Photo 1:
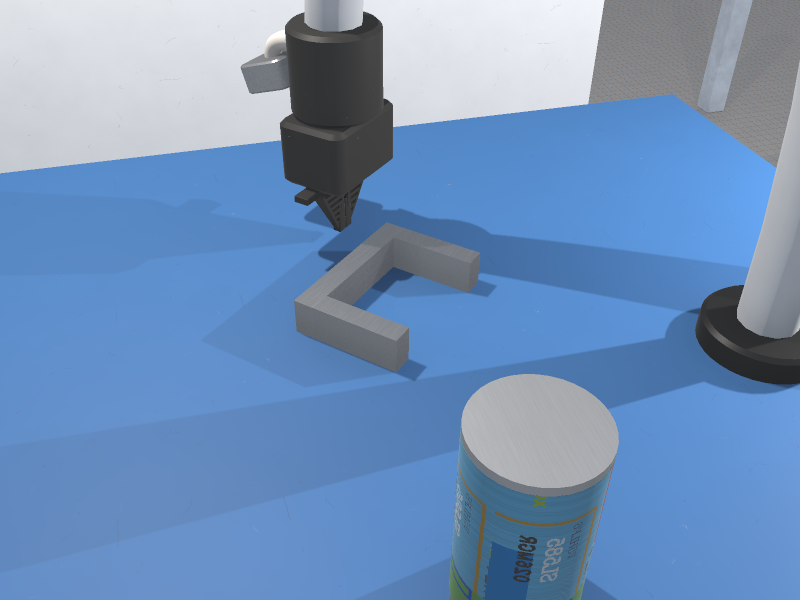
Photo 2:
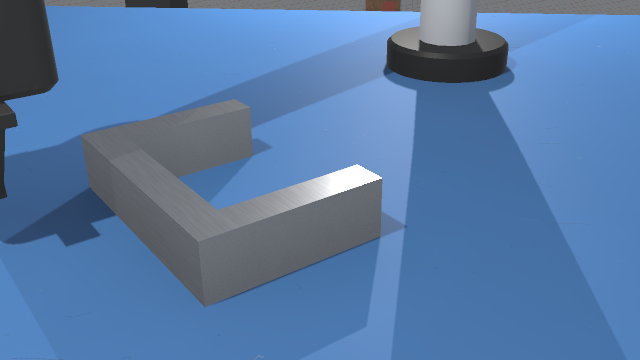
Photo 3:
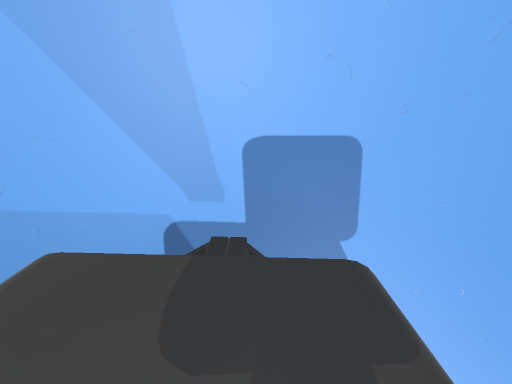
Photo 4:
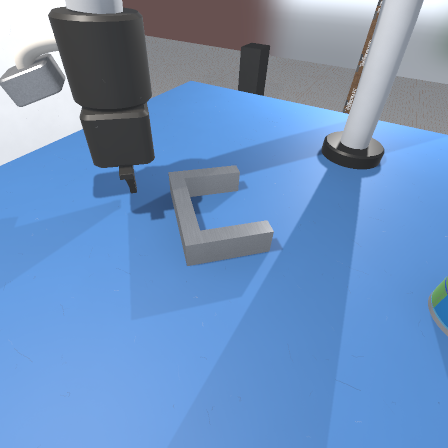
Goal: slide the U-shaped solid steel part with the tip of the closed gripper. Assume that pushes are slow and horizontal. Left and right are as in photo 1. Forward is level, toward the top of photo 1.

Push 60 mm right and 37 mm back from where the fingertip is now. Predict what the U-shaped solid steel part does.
It slides, and turns clockwise by about 15° (seen from above).
